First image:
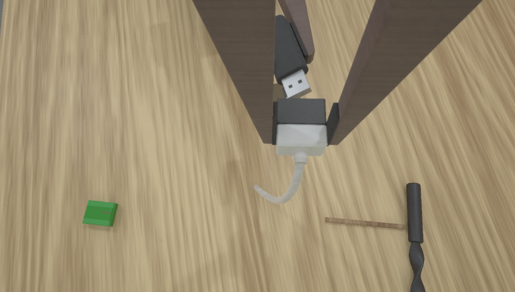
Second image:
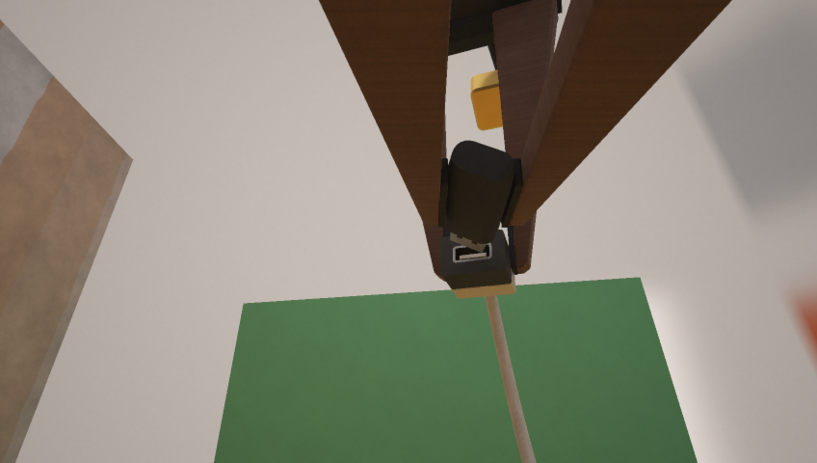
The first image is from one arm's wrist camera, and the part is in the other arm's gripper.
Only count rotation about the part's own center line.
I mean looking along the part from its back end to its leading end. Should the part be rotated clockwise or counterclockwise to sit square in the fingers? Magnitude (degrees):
Counterclockwise, 24°

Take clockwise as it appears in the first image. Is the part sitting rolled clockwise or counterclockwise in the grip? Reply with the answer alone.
Counterclockwise

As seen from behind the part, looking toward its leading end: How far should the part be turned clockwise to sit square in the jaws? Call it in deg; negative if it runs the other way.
-24

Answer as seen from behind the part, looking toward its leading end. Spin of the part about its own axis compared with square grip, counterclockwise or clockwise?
Clockwise
